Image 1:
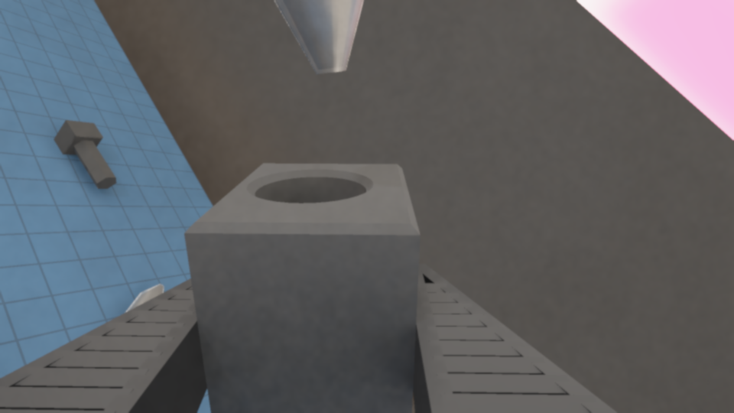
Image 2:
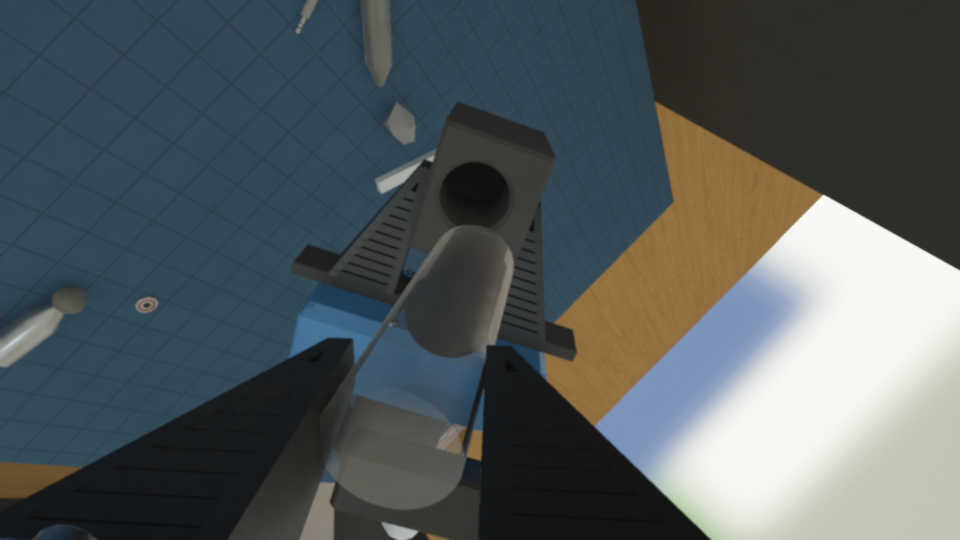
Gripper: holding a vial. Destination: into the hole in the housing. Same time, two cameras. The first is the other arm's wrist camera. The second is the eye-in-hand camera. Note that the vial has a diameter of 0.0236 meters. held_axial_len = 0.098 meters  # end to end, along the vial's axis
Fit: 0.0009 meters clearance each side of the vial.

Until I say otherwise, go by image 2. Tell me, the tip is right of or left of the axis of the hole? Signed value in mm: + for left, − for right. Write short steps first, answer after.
Tip at (483, 239), hole at (474, 198)
Gap along the axis ≈ 24.5 mm
Pushed straight in, it lands at (485, 216)
Its miss has a component of 12.5 px right
Scale that way ≈ 2.79 px/mm
Offset = 12.5 / 2.79 = 4.5 mm
Answer: -4.5
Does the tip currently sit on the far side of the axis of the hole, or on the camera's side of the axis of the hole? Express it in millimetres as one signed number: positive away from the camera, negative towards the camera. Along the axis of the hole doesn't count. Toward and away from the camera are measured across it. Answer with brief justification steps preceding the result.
Image 2: tip at (483, 239), hole at (474, 198)
Image 1: tip at (331, 72), hole at (311, 183)
Let g be the gap along the axis, d the offset away from image 2's camera, and s the offset to the right in image 2
s ≈ 4.5 mm
In image 2 it looks 12.5 mm out along the axis: 0.27 g + 0.96 d - 0.04 s = 12.5
In image 1 it looks 22.1 mm out along the axis: 0.96 g - 0.26 d + 0.02 s = 22.1
Solving: g = 24.6 mm, d = 6.3 mm
Answer: 6.3
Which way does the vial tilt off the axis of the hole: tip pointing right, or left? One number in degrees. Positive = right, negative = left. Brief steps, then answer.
Tip at (483, 239)
50 mm back along its center line: (451, 310)
If it were straight, that would be at (477, 313)
The difference has a component of 26.0 px left
At about 4.27 px/mm, that's 26.0 / 4.27 = 6.1 mm
Its rear end leans asin(6.1 / 50) = 7° that way, so its tip points right
Answer: 7
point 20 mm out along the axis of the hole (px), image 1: (307, 94)
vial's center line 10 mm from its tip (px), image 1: (323, 17)
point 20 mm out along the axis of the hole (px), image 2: (471, 215)
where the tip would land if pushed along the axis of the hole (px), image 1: (334, 190)
